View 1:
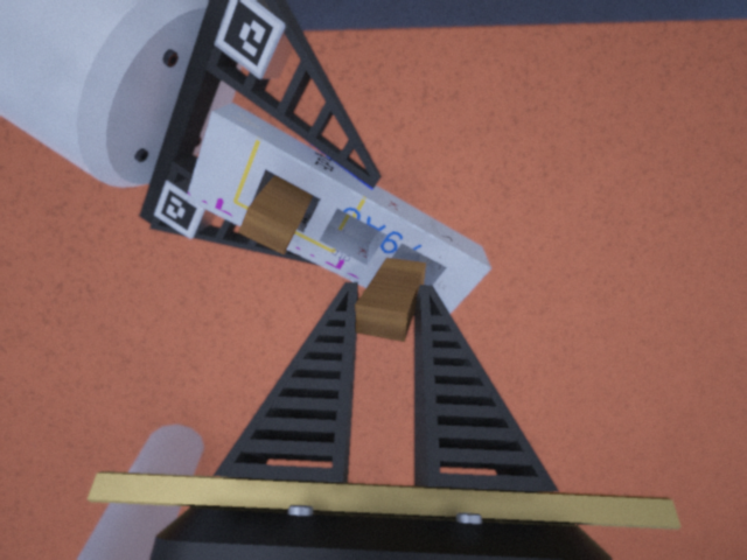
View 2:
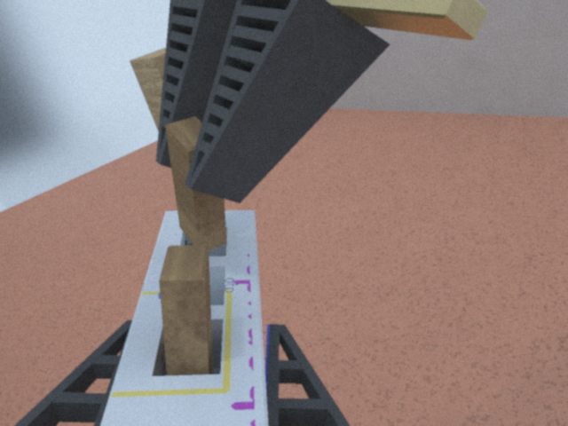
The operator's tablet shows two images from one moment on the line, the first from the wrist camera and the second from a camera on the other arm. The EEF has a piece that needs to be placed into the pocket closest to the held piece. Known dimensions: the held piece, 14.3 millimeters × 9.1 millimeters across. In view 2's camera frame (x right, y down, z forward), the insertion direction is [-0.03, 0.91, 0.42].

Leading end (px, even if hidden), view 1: (405, 270)
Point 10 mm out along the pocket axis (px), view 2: (202, 212)
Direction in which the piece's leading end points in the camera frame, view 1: [0.26, -0.40, 0.88]
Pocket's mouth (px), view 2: (203, 241)
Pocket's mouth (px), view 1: (413, 270)
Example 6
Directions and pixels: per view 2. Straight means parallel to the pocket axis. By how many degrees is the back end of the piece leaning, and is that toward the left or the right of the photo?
2°, toward the left.
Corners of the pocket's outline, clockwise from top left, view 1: (401, 242), (447, 267), (424, 294), (380, 272)
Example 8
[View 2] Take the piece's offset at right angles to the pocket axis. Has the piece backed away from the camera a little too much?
No
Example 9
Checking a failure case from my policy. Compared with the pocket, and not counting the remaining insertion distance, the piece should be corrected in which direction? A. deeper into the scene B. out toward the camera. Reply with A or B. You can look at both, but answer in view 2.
A
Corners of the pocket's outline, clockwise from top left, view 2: (183, 227), (227, 227), (226, 256), (177, 256)
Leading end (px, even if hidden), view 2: (203, 236)
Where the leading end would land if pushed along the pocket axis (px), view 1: (405, 265)
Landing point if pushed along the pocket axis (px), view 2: (203, 246)
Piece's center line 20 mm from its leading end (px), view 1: (393, 295)
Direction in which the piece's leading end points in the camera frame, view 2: [-0.02, 0.76, 0.65]
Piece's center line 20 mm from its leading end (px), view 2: (197, 185)
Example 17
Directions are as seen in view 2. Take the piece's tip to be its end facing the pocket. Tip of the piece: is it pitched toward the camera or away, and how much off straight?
Away, 16°
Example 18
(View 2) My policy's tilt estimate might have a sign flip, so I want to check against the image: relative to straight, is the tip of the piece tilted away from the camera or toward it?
The tip is tilted away from the camera.
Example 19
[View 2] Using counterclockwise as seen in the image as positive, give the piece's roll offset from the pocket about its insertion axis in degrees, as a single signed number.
29
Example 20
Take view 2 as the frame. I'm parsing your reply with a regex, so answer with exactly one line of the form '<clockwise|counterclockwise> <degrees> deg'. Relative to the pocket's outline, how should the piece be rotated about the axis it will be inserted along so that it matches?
clockwise 29 deg
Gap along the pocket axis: 3.5 mm
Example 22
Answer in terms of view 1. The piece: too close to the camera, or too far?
Too close
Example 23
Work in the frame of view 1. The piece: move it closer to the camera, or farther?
Farther
